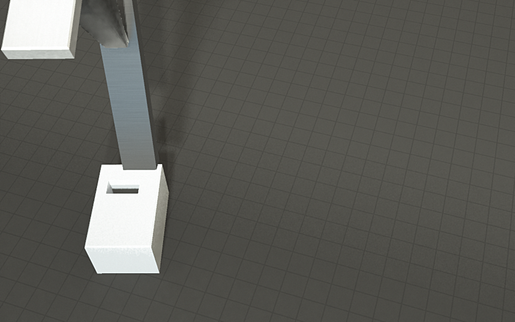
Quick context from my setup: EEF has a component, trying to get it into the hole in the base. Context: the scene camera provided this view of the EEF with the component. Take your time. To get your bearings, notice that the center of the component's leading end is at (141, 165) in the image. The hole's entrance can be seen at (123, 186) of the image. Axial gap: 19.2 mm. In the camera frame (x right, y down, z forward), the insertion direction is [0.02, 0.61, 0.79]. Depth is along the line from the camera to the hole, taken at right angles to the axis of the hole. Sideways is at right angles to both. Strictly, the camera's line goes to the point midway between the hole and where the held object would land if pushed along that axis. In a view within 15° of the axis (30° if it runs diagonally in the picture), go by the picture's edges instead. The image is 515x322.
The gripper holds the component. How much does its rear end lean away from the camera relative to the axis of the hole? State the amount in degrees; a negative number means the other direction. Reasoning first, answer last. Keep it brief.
If it were straight, the component would be seen about 39° from end-on
It's seen about 56° from end-on
Its rear end leans 56 - 39 = 17° farther from the camera, so its tip points closer to the camera
=> 17
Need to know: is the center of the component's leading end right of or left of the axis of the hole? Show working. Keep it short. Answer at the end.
Tip at (141, 165), hole at (123, 186)
Gap along the axis ≈ 19.2 mm
Pushed straight in, it lands at (147, 187)
Its miss has a component of 23.2 px right
Scale that way ≈ 1.92 px/mm
Offset = 23.2 / 1.92 = 12.1 mm
=> Right
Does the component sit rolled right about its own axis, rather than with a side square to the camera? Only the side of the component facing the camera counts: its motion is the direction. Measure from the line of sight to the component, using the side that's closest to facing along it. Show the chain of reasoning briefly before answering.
Across its tip, its midline runs from (124, 165) to (157, 164)
Square to the camera, that would run from (124, 167) to (158, 162)
So it's rolled about 15° left
=> No
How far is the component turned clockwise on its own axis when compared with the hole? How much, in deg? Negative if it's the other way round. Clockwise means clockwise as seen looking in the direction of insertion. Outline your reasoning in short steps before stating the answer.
Across its tip, its midline runs from (124, 165) to (157, 164)
Matched to the hole, that would run from (124, 165) to (157, 164)
So it's rolled about 0°
=> 0
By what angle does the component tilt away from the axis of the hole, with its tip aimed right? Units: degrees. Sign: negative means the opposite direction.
-6
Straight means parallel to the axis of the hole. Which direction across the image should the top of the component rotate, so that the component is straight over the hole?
Left
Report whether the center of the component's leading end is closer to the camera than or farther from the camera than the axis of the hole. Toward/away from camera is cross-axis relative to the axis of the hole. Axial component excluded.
Closer
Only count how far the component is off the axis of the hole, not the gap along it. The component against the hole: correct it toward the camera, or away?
away
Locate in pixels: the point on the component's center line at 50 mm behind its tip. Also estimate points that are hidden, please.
(126, 76)
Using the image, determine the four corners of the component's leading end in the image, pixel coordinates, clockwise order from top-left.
(126, 160), (159, 159), (156, 169), (123, 170)
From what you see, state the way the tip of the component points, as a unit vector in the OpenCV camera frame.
[0.02, 0.82, 0.57]
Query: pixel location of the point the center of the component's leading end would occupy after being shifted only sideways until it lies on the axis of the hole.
(115, 164)
